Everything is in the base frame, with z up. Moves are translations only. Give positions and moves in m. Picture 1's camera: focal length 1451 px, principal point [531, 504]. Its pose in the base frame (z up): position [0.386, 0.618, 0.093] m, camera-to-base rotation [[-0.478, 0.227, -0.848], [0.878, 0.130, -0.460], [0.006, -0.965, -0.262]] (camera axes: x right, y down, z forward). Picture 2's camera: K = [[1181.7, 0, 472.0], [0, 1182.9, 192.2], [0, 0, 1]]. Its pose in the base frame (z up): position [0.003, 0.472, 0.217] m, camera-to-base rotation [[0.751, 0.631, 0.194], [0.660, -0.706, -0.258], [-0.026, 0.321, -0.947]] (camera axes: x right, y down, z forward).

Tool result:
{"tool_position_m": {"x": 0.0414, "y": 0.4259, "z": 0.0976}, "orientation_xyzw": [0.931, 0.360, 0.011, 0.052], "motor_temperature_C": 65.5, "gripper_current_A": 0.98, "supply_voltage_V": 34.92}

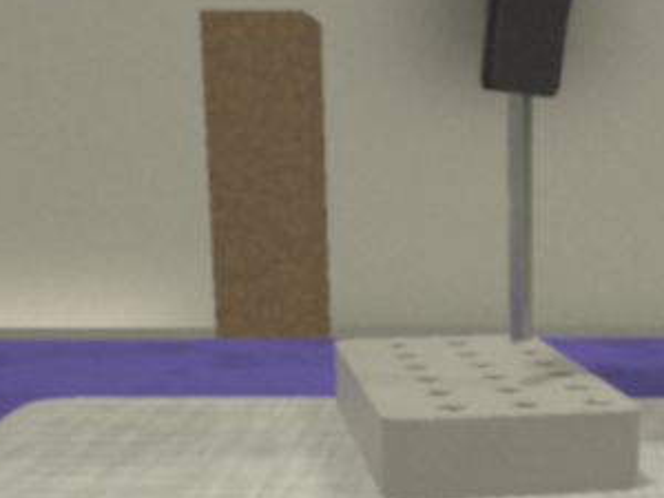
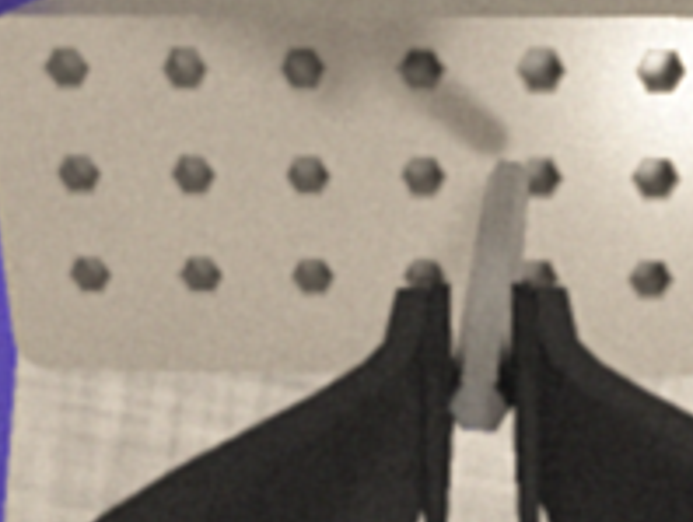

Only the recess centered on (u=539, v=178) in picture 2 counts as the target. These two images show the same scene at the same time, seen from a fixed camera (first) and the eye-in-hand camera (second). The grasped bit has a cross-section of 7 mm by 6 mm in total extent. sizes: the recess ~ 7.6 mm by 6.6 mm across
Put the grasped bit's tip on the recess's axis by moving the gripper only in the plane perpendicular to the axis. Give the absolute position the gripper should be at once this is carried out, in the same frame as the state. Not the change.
{"x": 0.0483, "y": 0.4263, "z": 0.0976}
